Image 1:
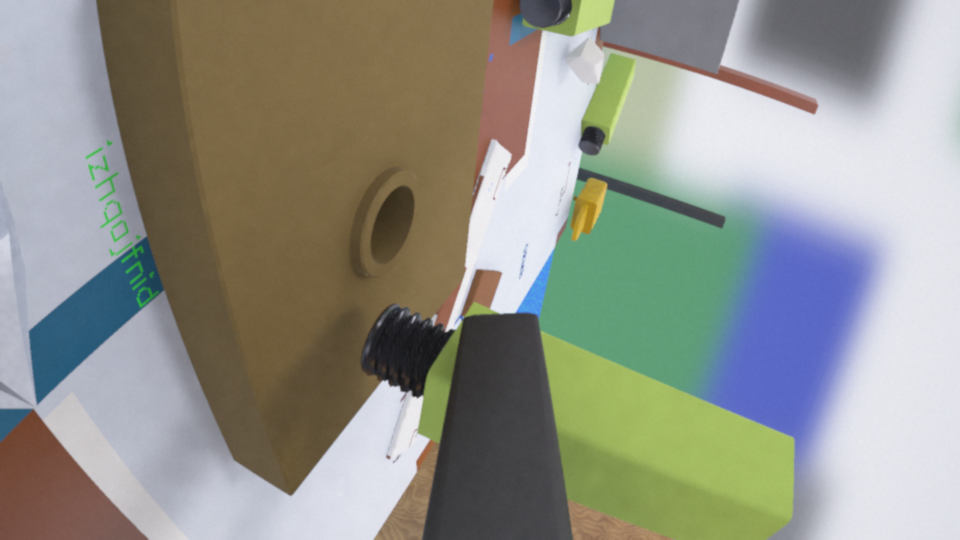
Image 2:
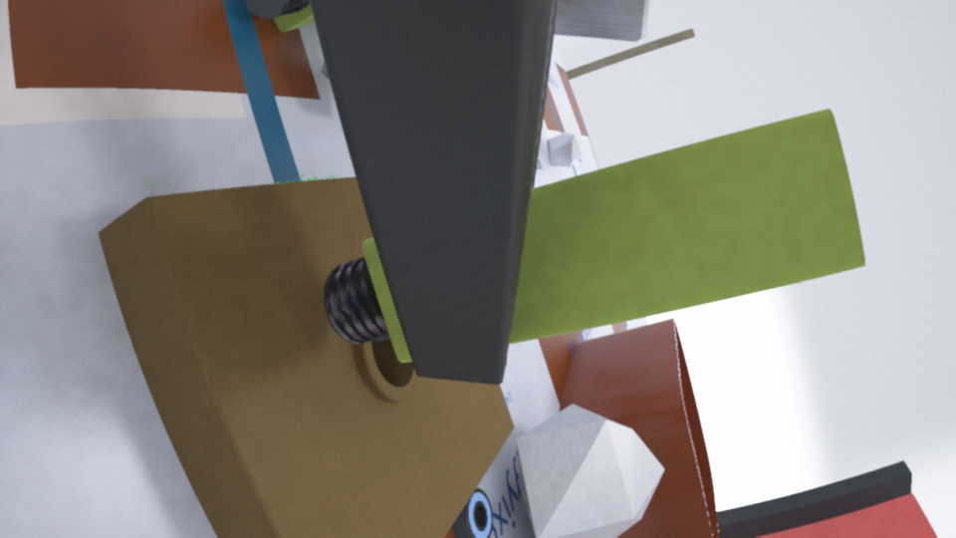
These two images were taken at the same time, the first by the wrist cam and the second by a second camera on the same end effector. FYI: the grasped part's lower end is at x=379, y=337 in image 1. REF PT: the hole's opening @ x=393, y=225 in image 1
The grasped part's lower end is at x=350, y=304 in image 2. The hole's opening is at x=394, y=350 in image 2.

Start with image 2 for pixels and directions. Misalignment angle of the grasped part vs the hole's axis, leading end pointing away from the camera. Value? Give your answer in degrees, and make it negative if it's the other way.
4.9
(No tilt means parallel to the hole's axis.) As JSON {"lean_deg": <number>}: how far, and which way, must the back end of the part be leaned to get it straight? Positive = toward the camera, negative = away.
{"lean_deg": -4.9}
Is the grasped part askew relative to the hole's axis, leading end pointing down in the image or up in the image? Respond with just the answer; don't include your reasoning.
up
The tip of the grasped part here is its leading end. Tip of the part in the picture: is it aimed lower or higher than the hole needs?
higher
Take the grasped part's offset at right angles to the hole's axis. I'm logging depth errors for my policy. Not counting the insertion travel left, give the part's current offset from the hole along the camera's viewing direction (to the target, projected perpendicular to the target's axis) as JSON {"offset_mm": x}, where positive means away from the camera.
{"offset_mm": -18.8}
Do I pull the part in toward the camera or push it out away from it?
Push it out away from the camera, 18.8 mm.
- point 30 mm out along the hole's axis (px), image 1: x=533, y=275
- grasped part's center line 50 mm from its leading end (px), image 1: x=612, y=441
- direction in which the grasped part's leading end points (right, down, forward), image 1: [-0.91, -0.38, 0.18]
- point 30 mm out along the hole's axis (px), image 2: x=517, y=319
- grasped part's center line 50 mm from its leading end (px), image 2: x=607, y=240
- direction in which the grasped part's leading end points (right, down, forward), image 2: [-0.87, 0.22, 0.45]
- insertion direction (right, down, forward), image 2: [-0.89, 0.27, 0.37]
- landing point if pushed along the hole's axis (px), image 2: x=329, y=310
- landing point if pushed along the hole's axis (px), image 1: x=357, y=327
